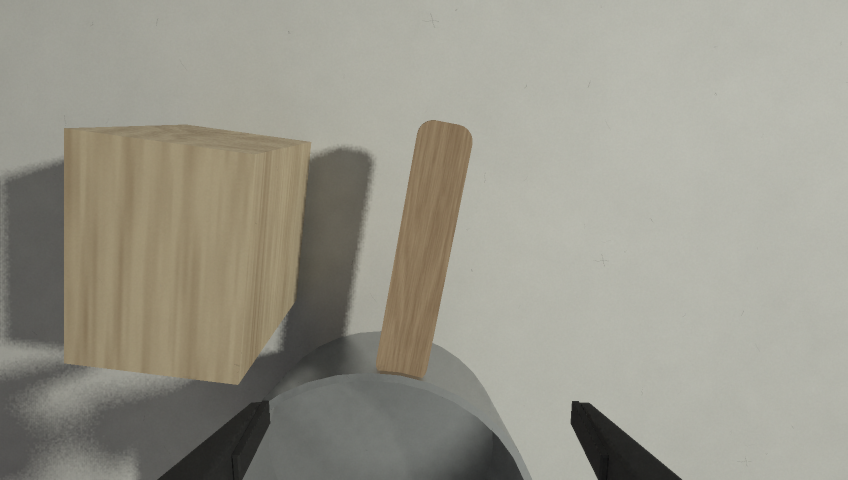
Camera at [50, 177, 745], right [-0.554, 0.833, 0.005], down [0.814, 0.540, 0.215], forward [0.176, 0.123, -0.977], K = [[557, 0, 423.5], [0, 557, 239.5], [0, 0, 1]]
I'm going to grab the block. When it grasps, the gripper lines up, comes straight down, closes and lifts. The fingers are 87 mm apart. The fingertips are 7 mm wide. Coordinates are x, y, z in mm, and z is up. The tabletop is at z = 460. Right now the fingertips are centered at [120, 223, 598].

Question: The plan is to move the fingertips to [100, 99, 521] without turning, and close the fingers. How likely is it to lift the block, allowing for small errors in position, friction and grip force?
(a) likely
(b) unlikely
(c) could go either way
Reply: b
